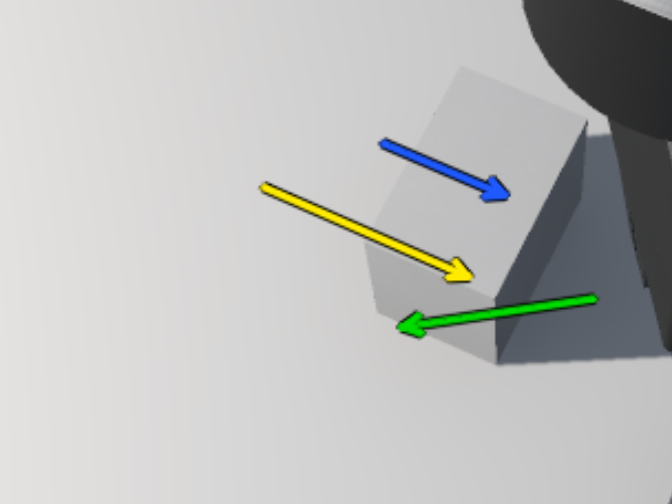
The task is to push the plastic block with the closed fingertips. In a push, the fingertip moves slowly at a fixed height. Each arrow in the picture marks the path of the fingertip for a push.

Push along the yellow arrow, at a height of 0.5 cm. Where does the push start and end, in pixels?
From [264, 187] to [467, 276]

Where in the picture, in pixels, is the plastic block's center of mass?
[478, 218]

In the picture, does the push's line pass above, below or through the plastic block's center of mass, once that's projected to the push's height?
Below it

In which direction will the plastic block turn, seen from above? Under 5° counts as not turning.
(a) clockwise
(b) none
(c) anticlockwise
c
